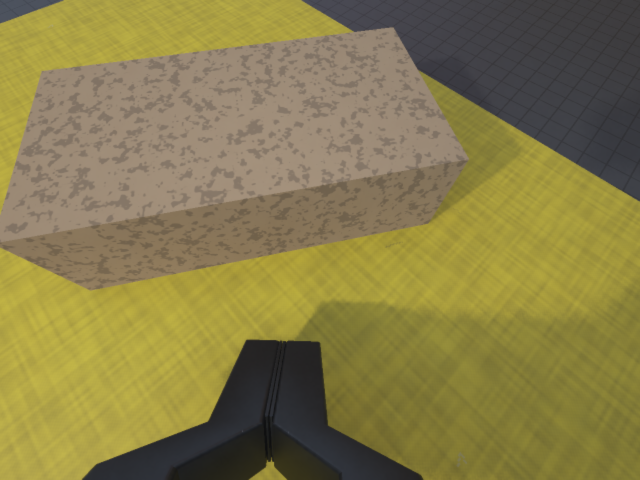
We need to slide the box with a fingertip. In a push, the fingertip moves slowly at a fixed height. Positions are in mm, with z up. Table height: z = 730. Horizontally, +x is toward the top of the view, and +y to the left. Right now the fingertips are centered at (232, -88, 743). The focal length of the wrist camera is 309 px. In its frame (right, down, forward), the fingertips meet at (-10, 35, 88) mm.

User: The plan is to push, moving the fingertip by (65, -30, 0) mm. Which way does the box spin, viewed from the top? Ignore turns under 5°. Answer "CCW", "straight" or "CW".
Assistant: CCW

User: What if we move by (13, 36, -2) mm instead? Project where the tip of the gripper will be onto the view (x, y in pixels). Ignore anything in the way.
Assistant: (168, 316)

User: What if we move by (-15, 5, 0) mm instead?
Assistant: (260, 423)

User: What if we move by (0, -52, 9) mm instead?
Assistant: (478, 357)

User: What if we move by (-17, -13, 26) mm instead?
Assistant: (337, 446)
